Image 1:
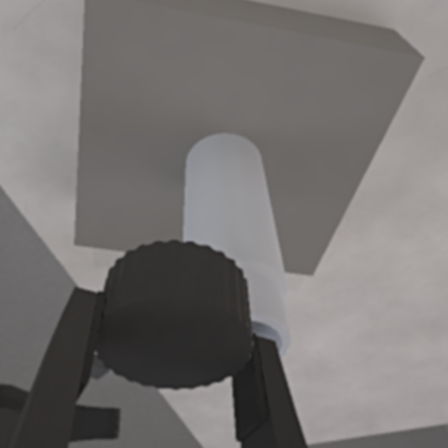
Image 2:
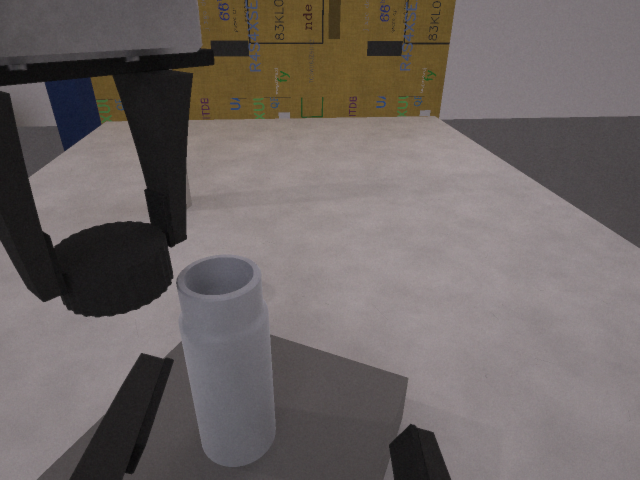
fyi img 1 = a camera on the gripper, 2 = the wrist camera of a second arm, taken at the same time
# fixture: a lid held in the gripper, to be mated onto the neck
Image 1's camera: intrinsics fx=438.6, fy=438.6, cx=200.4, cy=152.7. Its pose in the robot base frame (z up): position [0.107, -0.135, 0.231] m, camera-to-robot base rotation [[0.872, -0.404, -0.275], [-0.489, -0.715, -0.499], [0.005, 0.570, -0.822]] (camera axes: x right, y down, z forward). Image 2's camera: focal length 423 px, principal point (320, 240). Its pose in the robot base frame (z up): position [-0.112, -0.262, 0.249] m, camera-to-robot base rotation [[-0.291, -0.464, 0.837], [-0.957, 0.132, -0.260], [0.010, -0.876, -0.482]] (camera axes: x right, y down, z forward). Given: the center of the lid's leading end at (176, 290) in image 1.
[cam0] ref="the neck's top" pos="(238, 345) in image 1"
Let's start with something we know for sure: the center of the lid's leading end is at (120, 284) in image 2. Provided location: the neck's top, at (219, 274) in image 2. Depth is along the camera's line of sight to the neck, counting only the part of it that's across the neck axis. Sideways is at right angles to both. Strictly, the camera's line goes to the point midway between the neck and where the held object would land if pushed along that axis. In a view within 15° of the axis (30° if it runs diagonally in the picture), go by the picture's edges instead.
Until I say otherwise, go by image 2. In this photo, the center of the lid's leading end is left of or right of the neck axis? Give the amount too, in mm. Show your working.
Leading end at (120, 284), neck at (219, 274)
Gap along the axis ≈ 3.3 mm
Pushed straight on, it lands at (121, 290)
Its miss has a component of 98.5 px left
Scale that way ≈ 2.48 px/mm
Offset = 98.5 / 2.48 = 39.7 mm
Answer: left, 39.7 mm

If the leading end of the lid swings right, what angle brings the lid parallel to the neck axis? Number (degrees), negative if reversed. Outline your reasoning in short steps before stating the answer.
Leading end at (120, 284)
10 mm back along its center line: (114, 263)
If it were straight, that would be at (114, 263)
The difference has a component of 0.3 px left
At about 2.76 px/mm, that's 0.3 / 2.76 = 0.1 mm
Its rear end leans asin(0.1 / 10) = 1° that way, so its leading end points right
Answer: -1
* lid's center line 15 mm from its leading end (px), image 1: (173, 336)
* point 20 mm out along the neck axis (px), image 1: (243, 406)
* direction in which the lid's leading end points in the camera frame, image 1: [0.01, -0.57, 0.82]
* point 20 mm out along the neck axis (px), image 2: (214, 235)
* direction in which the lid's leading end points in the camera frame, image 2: [0.00, 0.87, 0.50]
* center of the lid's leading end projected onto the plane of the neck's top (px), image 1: (177, 281)

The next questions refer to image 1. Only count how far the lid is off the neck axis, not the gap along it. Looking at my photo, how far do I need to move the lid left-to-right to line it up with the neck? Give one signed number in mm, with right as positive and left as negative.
+19.2 mm

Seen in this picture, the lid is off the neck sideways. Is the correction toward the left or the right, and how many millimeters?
Toward the right, 19.2 mm
